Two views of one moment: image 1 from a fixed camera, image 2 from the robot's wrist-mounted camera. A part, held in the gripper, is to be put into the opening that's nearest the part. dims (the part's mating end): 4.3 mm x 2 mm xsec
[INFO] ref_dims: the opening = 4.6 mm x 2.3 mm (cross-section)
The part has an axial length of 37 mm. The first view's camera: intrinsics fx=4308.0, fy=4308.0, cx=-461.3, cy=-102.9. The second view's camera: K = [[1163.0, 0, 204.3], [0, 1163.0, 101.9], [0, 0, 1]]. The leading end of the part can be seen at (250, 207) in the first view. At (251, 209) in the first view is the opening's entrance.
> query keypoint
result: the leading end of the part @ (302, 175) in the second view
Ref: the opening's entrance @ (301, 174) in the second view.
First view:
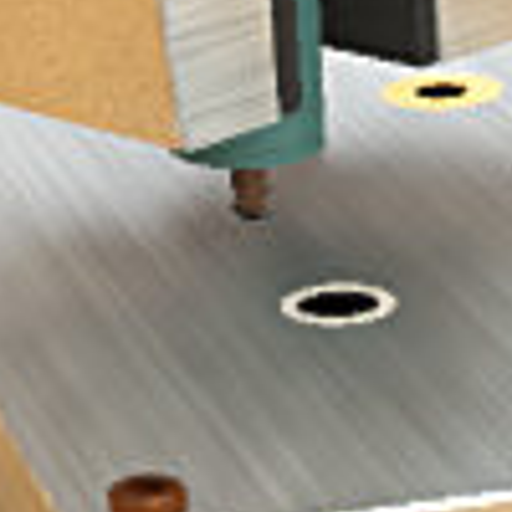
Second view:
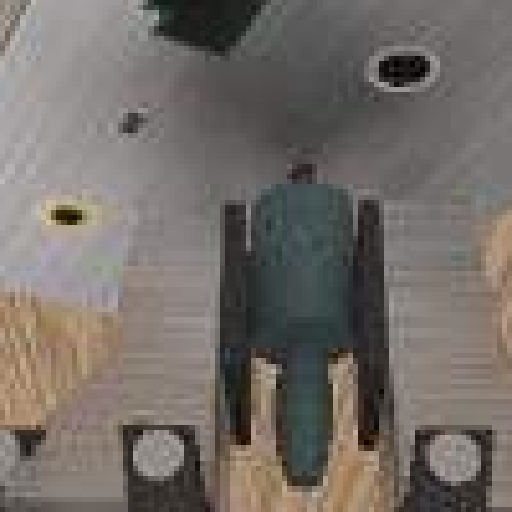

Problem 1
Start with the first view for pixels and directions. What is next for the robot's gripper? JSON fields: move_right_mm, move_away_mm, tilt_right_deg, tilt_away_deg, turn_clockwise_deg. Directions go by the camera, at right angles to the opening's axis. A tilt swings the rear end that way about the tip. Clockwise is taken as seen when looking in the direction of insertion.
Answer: {"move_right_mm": 0.1, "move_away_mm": 0.0, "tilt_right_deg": 0, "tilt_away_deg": 0, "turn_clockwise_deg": 0}
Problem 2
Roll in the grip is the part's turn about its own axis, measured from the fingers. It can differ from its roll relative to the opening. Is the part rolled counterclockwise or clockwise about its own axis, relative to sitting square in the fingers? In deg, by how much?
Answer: Hard to tell from this view: probably between 63° clockwise and 21° clockwise. I'd look again from closer, or from another side.
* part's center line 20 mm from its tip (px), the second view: (303, 326)
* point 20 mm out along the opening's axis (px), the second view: (303, 325)
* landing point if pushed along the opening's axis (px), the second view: (302, 174)
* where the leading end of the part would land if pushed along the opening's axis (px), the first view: (250, 209)
